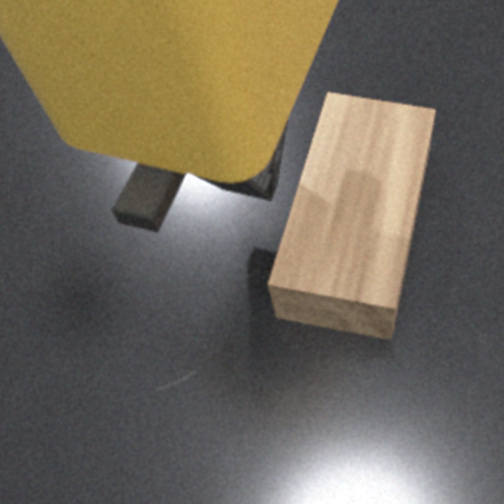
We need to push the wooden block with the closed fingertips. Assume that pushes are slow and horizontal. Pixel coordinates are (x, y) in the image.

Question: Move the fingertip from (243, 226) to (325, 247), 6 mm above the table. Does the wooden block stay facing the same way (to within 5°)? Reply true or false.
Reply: false
